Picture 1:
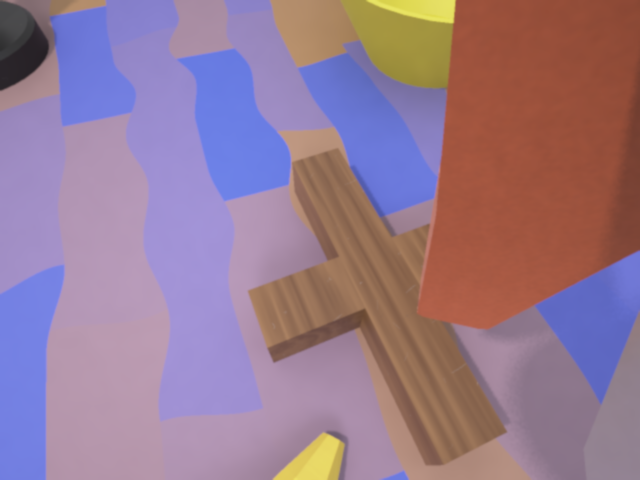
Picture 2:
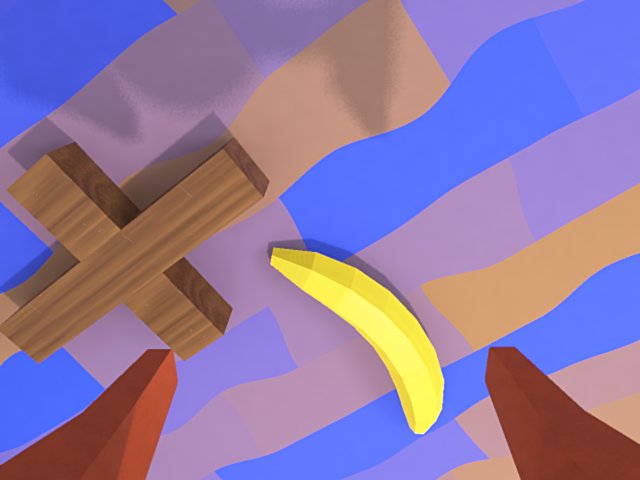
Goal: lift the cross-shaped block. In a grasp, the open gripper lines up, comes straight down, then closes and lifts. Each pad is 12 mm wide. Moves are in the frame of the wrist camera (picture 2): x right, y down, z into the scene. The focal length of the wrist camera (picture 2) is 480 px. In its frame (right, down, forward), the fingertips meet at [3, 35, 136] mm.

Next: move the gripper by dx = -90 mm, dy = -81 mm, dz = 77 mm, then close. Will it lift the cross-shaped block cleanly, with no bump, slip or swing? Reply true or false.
false

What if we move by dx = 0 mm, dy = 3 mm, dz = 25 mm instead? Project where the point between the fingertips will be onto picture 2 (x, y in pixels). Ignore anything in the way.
[328, 354]

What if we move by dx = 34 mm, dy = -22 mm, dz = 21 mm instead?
[432, 281]

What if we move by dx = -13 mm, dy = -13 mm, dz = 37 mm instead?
[293, 302]

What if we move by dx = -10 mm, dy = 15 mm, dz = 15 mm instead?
[297, 398]

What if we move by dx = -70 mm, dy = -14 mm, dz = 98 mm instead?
[182, 283]

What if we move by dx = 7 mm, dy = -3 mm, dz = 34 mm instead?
[346, 331]

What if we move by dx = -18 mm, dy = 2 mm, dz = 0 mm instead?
[267, 371]

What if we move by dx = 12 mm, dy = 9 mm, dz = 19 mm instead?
[367, 375]
